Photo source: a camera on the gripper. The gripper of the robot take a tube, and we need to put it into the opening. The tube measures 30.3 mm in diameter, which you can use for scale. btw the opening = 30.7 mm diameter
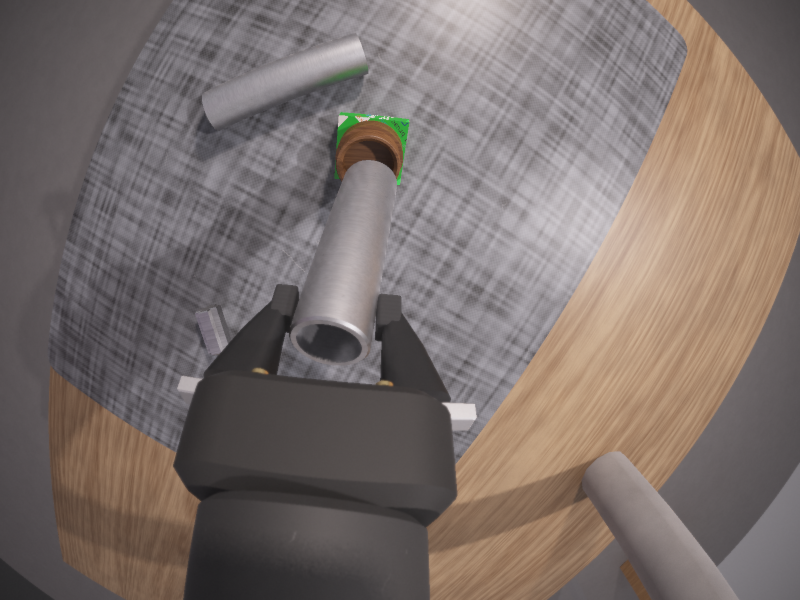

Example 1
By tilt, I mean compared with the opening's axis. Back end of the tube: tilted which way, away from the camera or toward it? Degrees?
Away from the camera, 9°
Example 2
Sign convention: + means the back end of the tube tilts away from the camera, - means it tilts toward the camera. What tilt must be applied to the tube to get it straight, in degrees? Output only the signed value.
-9
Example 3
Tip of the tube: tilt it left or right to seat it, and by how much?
Left by 5°
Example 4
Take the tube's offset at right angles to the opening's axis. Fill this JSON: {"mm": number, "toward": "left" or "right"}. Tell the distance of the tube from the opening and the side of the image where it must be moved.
{"mm": 2.6, "toward": "left"}
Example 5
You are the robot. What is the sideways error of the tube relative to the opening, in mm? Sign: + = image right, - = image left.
+2.6 mm
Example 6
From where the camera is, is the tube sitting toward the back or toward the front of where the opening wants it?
back
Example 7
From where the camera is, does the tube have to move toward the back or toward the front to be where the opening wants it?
front
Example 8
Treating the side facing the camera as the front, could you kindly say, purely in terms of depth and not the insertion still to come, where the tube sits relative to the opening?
Behind it
